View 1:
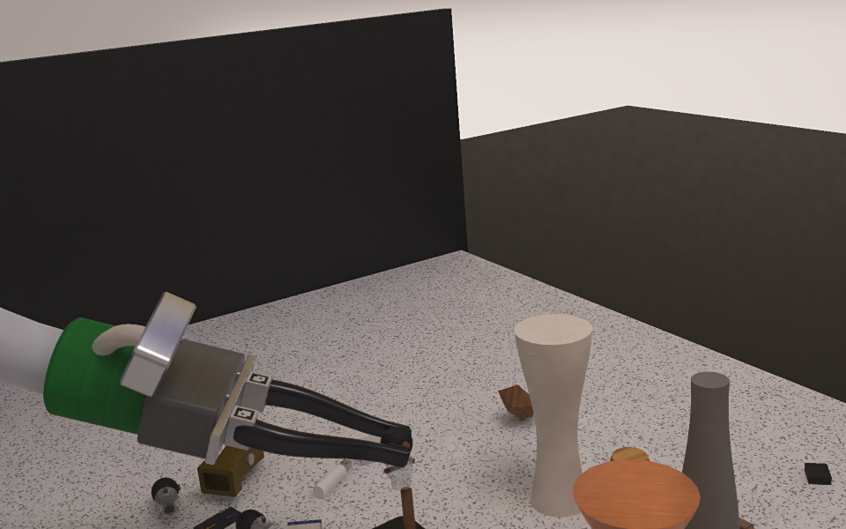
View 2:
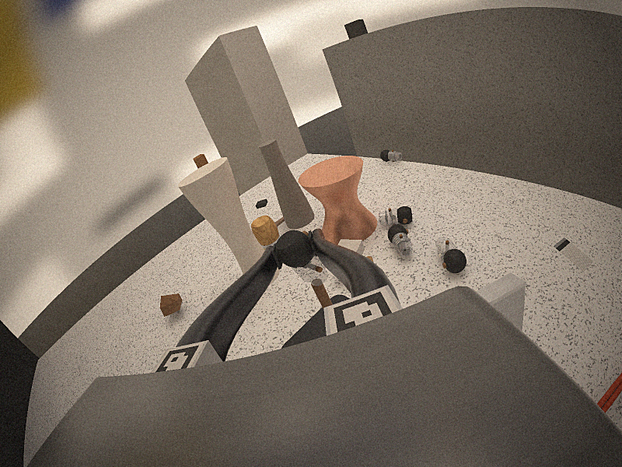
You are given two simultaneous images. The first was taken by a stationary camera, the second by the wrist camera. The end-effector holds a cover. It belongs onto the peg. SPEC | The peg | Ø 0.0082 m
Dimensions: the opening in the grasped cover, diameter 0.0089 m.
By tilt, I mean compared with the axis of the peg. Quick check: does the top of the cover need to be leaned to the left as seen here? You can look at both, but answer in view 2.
No.
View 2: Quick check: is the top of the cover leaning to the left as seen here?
Yes.
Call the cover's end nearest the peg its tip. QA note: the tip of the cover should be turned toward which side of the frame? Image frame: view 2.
Left
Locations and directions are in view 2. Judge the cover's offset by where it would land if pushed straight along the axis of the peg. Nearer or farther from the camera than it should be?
nearer
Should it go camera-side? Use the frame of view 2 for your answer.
No.
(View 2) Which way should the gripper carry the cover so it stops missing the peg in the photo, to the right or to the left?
It should carry it to the left.
